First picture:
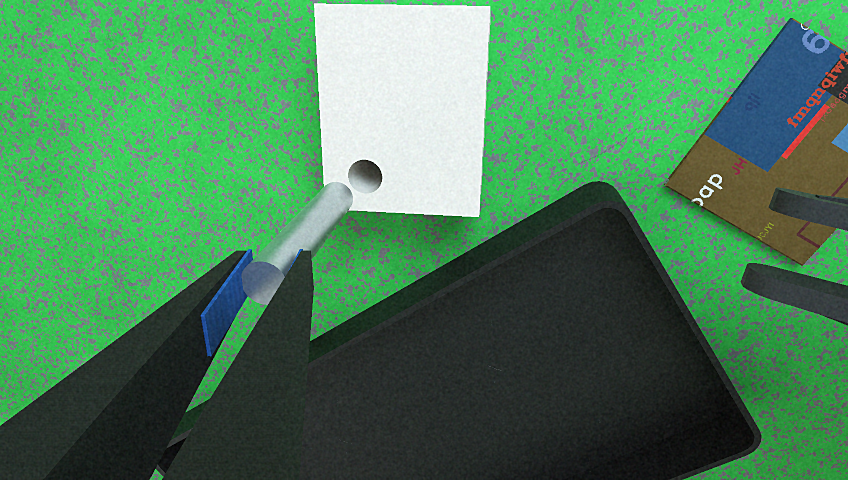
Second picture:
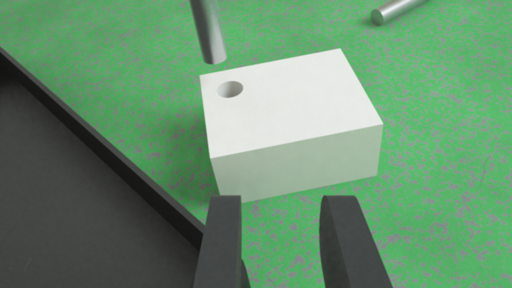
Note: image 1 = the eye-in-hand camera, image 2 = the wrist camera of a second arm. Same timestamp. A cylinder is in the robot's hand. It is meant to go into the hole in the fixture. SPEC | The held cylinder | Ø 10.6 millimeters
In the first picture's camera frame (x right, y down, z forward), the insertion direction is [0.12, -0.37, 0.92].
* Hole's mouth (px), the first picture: (365, 176)
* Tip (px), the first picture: (336, 197)
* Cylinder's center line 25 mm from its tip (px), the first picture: (313, 224)
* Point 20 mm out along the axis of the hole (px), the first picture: (351, 194)
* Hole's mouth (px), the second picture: (229, 89)
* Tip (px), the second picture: (215, 57)
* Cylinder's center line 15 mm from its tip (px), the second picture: (208, 25)
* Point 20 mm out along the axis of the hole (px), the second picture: (222, 49)
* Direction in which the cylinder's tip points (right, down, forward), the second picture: [0.11, 0.70, 0.70]
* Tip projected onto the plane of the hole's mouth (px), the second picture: (220, 82)
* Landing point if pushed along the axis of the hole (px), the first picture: (346, 185)
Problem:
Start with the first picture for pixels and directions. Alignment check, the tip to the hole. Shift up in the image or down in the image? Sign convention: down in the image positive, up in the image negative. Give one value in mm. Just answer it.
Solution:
-3.4
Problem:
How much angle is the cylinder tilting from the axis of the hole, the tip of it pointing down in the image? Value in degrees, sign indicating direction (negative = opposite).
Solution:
0
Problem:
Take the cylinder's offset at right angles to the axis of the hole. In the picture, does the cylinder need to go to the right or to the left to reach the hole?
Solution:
It needs to go to the right.
